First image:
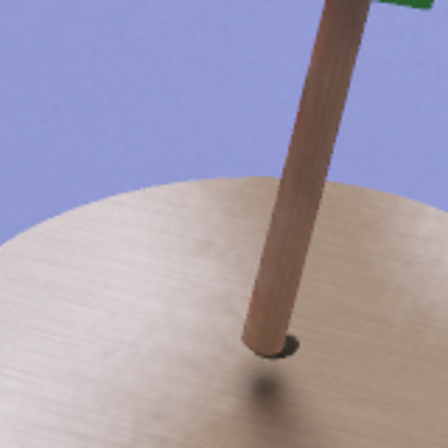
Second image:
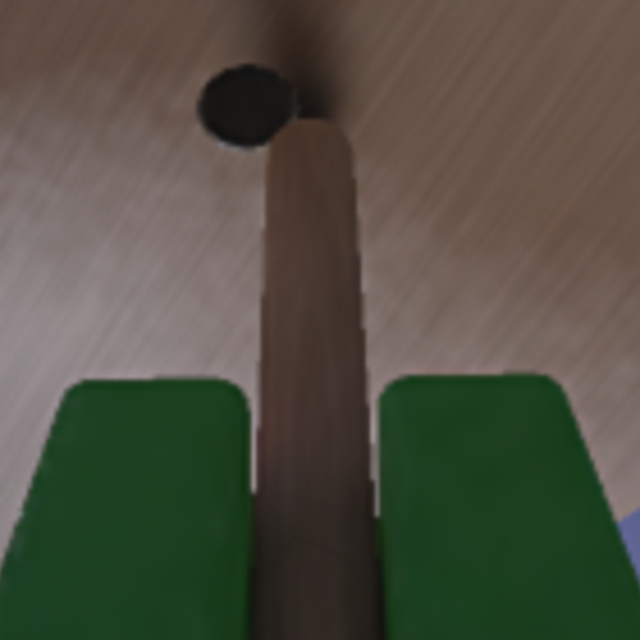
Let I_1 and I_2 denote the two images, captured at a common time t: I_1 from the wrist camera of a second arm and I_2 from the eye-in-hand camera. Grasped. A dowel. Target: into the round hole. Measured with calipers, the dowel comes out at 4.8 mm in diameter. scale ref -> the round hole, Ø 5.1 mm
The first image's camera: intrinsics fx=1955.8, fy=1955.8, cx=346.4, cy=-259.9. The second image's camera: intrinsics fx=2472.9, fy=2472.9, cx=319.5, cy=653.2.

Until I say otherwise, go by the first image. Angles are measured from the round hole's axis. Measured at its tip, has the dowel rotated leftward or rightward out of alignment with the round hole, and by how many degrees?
Leftward, 13.6°
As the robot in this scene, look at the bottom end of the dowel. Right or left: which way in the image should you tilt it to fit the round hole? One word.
right
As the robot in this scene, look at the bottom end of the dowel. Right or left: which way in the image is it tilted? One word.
left
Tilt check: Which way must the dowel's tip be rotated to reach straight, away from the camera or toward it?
The tip must be rotated 3.5° away from the camera.
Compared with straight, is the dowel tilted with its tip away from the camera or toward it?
It's tilted with its tip toward the camera.
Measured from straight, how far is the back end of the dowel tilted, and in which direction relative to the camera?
3.5°, away from the camera
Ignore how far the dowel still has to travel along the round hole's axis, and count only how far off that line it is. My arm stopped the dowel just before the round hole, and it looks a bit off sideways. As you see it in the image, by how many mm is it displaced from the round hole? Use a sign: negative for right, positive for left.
+1.4 mm
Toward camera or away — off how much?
3.5 mm toward the camera.
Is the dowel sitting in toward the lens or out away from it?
in
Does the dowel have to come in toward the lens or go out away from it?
out
